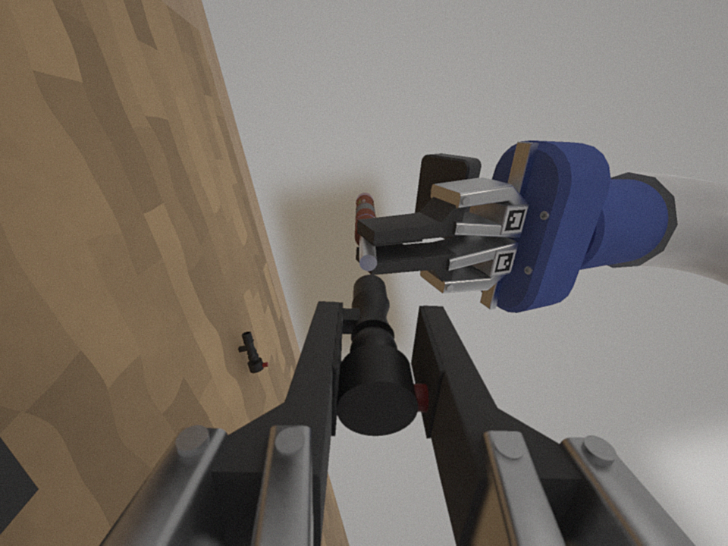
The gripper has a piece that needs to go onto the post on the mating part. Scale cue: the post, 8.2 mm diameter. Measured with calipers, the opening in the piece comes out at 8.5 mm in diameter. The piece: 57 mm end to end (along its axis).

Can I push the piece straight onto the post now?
Not yet. Swing the piece's rear end 4.1 degrees nearer to the camera, pivoting on its leading end. Then slide it straight on.

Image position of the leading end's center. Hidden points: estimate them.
(369, 288)

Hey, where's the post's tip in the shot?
(368, 262)

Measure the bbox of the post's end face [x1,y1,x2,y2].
[359, 254, 376, 271]

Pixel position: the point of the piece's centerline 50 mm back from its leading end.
(376, 389)

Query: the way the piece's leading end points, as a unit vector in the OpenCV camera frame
[-0.03, -0.49, 0.87]

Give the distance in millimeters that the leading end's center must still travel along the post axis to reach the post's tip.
25 mm

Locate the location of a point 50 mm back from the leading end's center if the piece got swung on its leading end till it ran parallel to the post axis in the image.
(374, 378)

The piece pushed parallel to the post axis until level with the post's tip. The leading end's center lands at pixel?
(368, 262)

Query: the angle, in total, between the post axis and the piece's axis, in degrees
4.2 degrees

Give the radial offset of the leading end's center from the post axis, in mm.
0 mm
